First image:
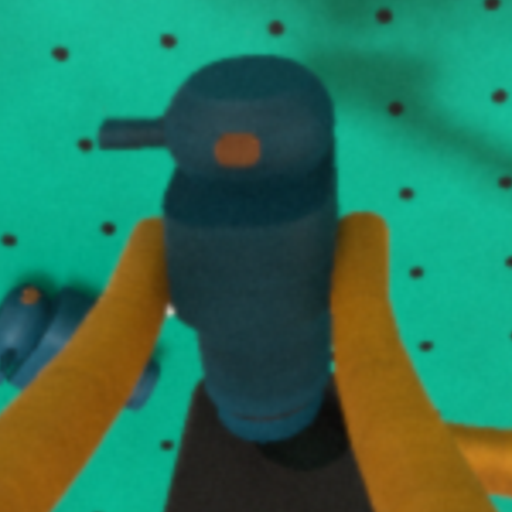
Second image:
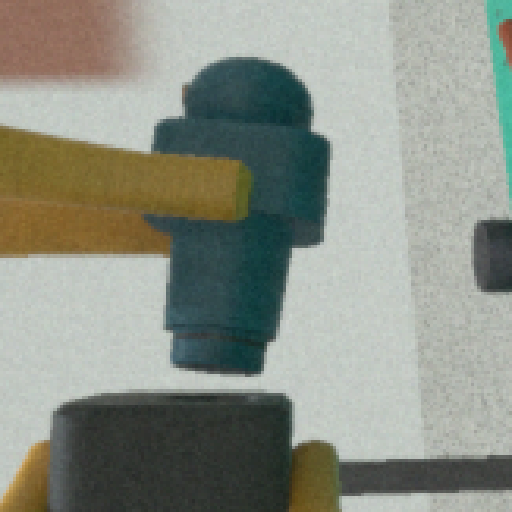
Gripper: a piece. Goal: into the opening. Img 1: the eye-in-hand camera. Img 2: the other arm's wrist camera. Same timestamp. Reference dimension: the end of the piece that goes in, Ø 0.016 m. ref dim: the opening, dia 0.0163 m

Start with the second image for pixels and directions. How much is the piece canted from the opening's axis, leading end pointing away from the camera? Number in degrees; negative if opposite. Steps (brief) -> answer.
If it were straight, the piece would be seen about 88° from end-on
It's seen about 96° from end-on
Its back end leans 96 - 88 = 8° away from the camera, so its leading end points toward the camera
=> -8
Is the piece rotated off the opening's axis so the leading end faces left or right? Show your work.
Leading end at (216, 369)
50 mm back along its center line: (250, 97)
If it were straight, that would be at (221, 82)
The difference has a component of 30.1 px right
At about 5.54 px/mm, that's 30.1 / 5.54 = 5.4 mm
Its back end leans asin(5.4 / 50) = 6° that way, so its leading end points left
=> Left
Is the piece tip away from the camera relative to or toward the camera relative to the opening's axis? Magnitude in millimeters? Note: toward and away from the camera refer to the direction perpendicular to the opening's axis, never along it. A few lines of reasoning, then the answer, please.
The second image: leading end at (216, 369), opening at (214, 397)
The first image: leading end at (270, 403), opening at (303, 425)
Let g be the gap along the axis, d the offset away from the second image's camera, and s the offset to the right in the second image
s ≈ 0.2 mm
In the second image it looks 4.6 mm out along the axis: 1.0 g + 0.06 d = 4.6
In the first image it looks -5.4 mm across the axis (right is positive): -0.99 d - 0.12 s = -5.4
Solving: g = 4.3 mm, d = 5.4 mm
=> Away, 5.4 mm
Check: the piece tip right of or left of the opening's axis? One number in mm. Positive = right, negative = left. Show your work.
Leading end at (216, 369), opening at (214, 397)
Gap along the axis ≈ 4.3 mm
Pushed straight in, it lands at (215, 395)
Its miss has a component of 1.3 px right
Scale that way ≈ 6.12 px/mm
Offset = 1.3 / 6.12 = 0.2 mm
=> 0.2
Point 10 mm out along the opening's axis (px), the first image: (308, 375)
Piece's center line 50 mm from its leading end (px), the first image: (249, 104)
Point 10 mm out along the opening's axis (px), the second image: (215, 335)
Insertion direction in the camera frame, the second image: [0.00, 0.99, -0.16]
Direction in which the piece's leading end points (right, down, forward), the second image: [-0.09, 0.95, -0.30]
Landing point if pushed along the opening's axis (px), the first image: (268, 424)
